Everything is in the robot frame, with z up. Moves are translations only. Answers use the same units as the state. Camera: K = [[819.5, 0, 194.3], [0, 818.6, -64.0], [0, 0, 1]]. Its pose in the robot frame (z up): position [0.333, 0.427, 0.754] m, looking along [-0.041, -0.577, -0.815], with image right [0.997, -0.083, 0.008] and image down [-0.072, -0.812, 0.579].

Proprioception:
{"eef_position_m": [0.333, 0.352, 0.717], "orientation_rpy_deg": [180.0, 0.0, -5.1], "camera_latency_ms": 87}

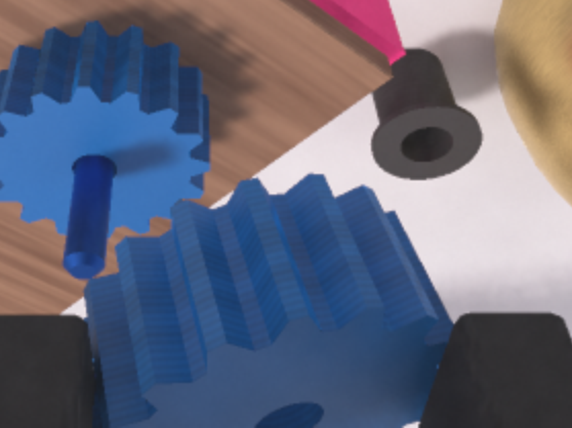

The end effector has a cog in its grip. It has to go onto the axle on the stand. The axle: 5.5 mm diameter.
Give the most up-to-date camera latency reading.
87 ms
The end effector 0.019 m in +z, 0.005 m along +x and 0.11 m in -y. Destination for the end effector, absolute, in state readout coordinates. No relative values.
[0.338, 0.242, 0.736]
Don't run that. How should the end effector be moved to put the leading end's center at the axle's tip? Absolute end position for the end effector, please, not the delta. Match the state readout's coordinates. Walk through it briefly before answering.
Now at [0.333, 0.352, 0.717]
Move by [-0.021, -0.018, -0.014]
x: 0.333 - 0.021 = 0.312
y: 0.352 - 0.018 = 0.334
z: 0.717 - 0.014 = 0.703
Answer: [0.312, 0.334, 0.703]
